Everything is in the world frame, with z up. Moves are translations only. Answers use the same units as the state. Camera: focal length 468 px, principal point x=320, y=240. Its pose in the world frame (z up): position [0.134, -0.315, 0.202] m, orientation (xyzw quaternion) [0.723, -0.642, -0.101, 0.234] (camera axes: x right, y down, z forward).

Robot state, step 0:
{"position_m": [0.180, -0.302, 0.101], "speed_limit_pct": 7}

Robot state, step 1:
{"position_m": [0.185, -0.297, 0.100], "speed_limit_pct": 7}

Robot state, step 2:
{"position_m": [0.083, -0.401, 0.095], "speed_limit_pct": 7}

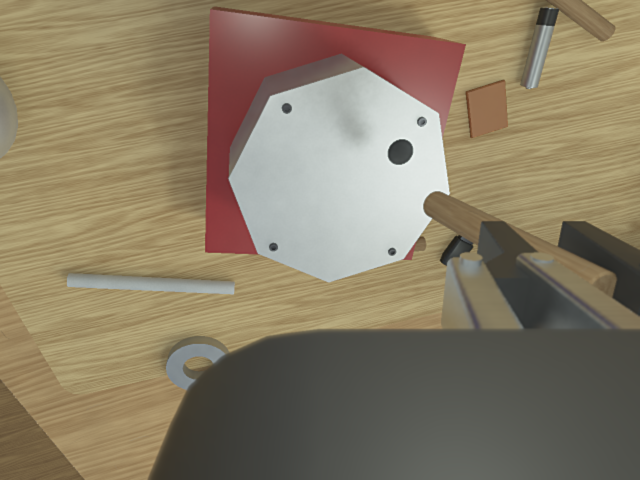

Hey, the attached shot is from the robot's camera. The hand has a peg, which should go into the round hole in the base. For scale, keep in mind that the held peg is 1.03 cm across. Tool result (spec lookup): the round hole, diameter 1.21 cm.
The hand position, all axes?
[0.083, -0.401, 0.095]
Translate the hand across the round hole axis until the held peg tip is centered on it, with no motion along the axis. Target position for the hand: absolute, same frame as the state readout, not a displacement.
[0.089, -0.400, 0.095]
